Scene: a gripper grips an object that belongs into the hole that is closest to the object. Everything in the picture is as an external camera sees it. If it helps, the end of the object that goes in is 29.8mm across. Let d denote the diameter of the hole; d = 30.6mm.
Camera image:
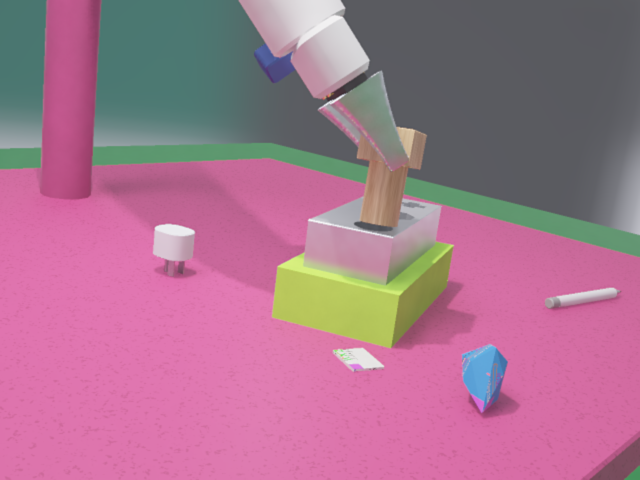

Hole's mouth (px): (373, 226)
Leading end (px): (378, 223)
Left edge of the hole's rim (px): (353, 223)
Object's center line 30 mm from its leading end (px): (385, 185)
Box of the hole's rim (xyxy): [353, 221, 392, 231]
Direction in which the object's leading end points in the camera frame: [-0.17, 0.98, 0.10]
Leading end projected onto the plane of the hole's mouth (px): (378, 226)

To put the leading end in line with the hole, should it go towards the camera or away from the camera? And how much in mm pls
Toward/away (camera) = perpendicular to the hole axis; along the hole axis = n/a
Unclear from this view: somewhere between 10.0 mm towards and 5.0 mm away. A closer look or another angle would help.

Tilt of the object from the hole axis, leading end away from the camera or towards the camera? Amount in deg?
Towards, 9°

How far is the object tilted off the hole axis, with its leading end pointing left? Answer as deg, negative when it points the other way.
2
